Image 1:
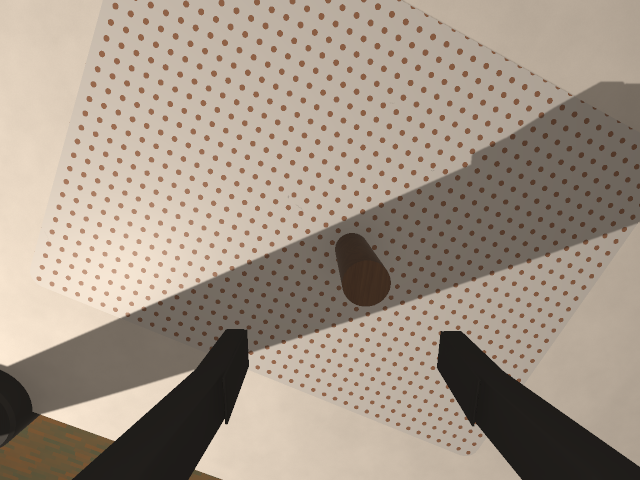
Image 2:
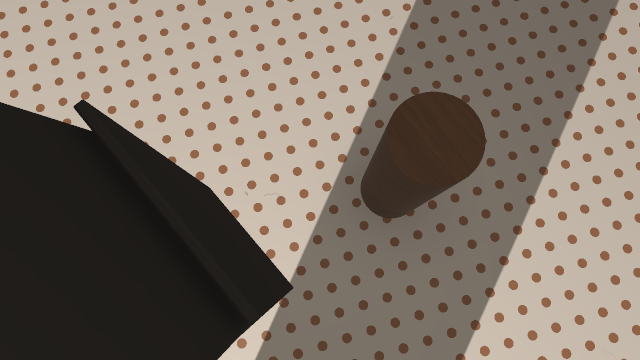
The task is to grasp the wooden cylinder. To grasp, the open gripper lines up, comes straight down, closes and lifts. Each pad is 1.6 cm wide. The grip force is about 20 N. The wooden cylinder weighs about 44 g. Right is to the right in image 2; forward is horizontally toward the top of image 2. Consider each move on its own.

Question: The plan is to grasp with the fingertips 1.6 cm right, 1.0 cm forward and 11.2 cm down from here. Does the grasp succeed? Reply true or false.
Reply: true

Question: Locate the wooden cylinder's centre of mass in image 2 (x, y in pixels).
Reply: [407, 169]

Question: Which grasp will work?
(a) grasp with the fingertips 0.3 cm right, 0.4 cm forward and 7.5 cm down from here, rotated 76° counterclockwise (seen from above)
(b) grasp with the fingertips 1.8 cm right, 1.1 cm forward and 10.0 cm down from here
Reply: (b)

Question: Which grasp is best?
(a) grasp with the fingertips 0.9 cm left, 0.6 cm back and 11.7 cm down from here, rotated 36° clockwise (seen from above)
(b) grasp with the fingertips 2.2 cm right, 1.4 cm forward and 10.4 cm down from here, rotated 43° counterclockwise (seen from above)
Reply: (b)

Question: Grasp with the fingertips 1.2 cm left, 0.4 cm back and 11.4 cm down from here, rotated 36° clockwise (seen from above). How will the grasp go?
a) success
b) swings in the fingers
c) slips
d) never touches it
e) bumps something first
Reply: e

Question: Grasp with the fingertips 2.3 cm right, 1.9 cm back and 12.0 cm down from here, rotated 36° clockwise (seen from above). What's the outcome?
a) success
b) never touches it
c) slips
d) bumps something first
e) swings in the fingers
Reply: b

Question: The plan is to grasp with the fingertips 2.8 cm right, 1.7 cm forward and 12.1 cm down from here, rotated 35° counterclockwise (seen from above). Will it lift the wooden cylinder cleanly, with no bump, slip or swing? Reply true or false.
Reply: true

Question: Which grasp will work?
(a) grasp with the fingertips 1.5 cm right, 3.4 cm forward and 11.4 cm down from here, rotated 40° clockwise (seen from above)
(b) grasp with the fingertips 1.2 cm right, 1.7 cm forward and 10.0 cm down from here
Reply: (b)

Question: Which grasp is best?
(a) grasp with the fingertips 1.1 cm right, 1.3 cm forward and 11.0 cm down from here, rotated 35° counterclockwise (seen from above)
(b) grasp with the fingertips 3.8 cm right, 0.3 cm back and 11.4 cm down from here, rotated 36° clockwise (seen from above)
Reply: (a)
